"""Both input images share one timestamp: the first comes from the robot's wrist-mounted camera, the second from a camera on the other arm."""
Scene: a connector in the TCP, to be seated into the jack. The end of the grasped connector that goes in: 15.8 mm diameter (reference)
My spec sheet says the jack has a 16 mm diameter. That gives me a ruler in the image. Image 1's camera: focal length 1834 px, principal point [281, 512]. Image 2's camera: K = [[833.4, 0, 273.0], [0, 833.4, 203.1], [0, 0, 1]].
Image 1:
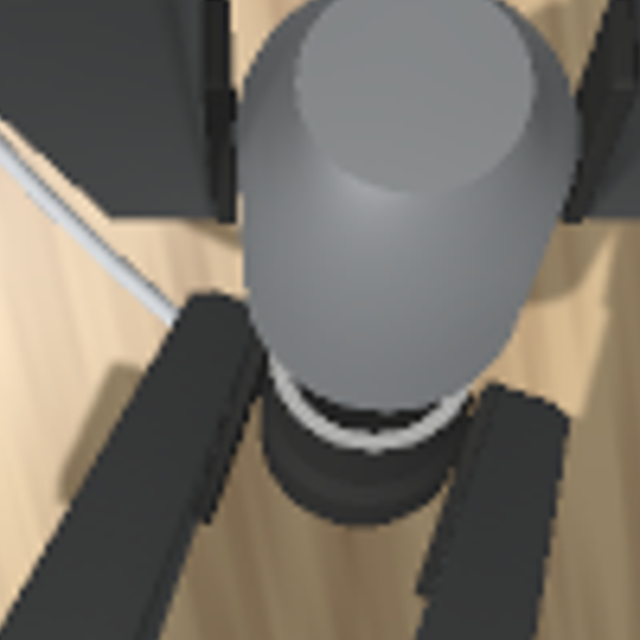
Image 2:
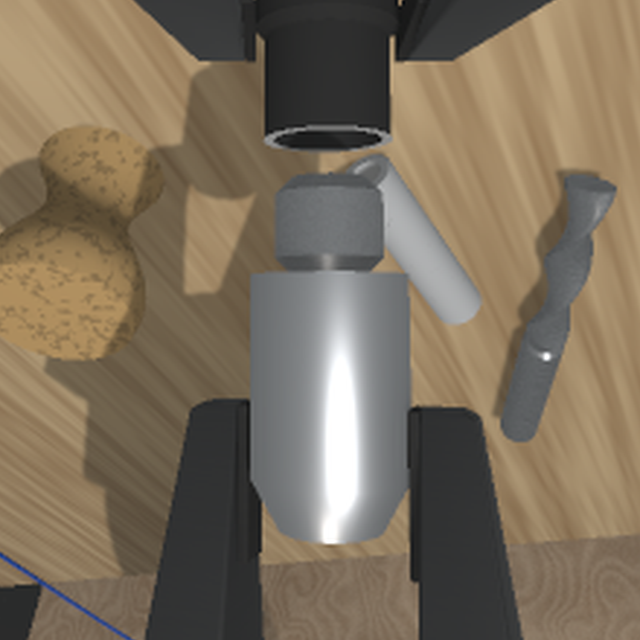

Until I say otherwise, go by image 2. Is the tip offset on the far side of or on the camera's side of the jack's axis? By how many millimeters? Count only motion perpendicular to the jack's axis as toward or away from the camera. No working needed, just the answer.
0.0 mm
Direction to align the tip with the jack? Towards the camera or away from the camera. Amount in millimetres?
0.0 mm
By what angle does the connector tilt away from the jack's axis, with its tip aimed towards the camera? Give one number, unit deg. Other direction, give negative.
0
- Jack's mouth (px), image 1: [373, 349]
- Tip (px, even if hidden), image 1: [375, 330]
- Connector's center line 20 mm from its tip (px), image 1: [388, 249]
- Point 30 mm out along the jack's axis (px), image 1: [392, 228]
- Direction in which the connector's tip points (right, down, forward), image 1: [0.00, 0.22, 0.98]
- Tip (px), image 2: [328, 178]
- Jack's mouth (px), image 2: [327, 140]
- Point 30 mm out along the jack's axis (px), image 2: [329, 347]
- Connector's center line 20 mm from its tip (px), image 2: [329, 316]
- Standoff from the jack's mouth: 5.7 mm
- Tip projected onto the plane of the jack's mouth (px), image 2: [328, 140]
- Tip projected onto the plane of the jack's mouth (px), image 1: [372, 349]
